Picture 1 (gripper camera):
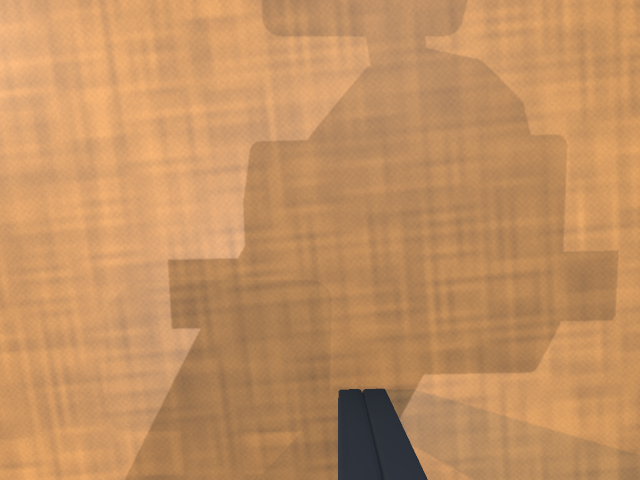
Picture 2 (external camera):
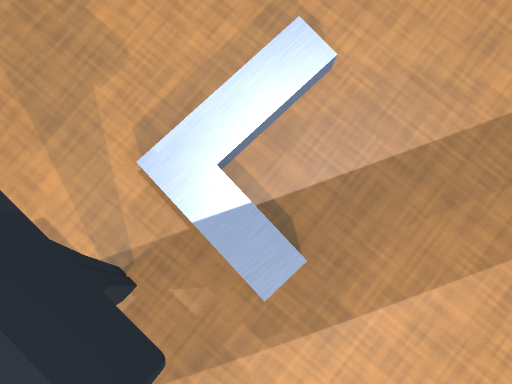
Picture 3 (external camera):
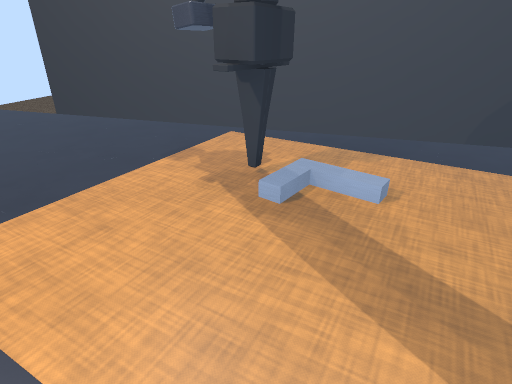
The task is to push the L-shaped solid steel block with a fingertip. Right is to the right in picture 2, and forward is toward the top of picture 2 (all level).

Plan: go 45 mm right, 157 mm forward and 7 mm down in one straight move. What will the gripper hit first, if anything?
The L-shaped solid steel block
